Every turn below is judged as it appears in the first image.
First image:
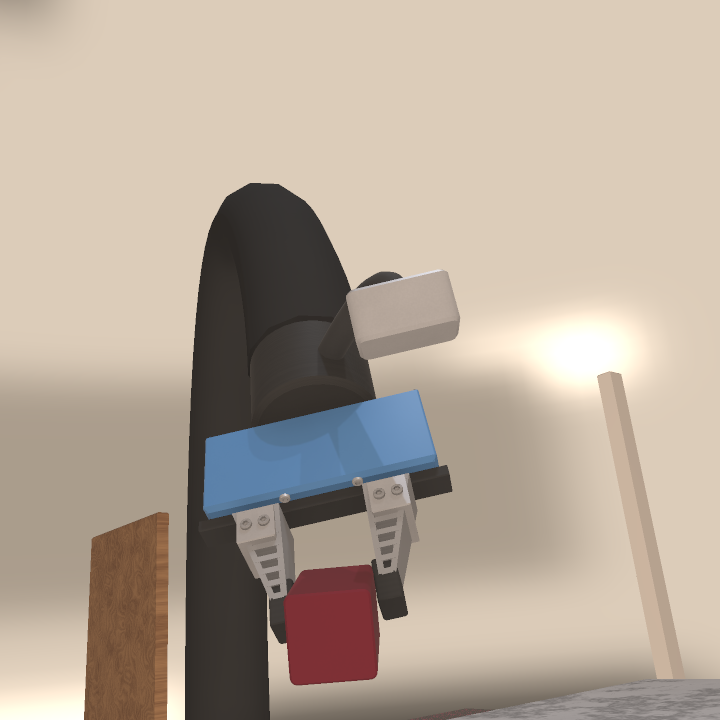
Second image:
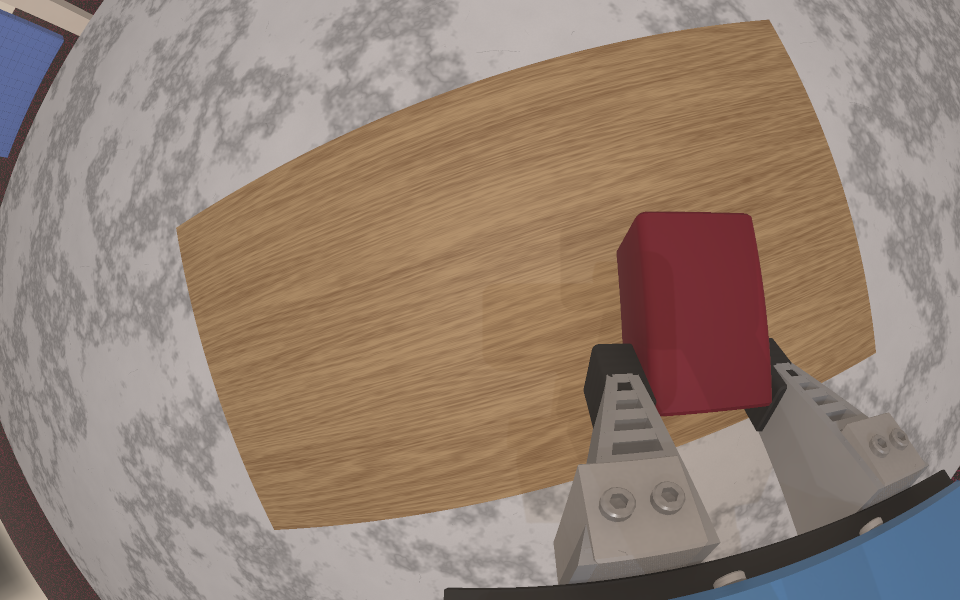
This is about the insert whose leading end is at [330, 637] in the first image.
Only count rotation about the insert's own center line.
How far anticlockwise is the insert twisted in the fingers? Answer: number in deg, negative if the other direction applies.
-8

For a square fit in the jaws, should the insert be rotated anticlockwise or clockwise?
Anticlockwise
